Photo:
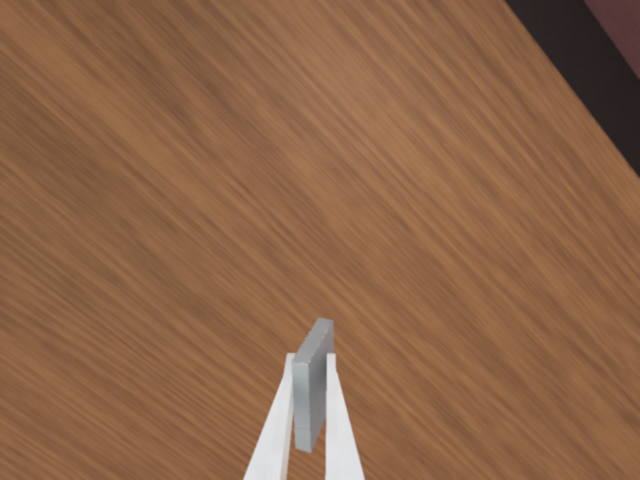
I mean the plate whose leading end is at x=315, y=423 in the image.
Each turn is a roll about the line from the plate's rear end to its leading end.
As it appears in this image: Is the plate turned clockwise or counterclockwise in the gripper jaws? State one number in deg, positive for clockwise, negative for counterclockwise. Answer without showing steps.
18.0
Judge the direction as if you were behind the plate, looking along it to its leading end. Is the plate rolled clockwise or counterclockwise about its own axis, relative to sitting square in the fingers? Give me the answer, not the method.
Clockwise
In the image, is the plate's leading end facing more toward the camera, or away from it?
Away
